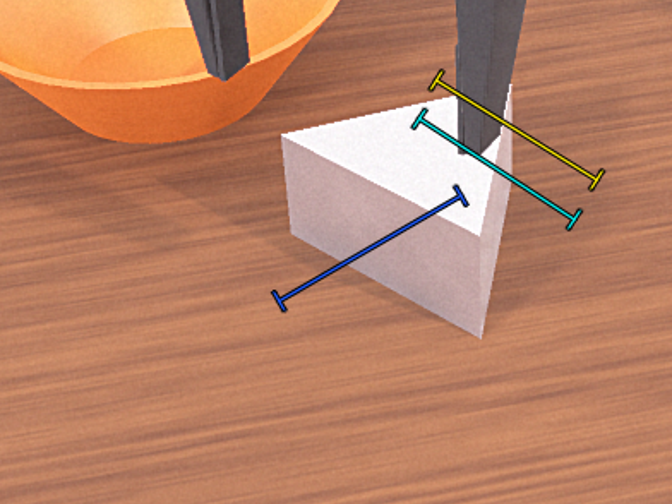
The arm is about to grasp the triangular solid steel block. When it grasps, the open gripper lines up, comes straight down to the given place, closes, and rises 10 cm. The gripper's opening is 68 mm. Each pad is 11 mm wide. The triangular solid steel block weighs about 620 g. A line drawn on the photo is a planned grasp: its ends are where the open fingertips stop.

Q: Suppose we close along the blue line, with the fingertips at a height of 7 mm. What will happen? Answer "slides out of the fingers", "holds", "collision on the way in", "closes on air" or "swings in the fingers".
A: collision on the way in
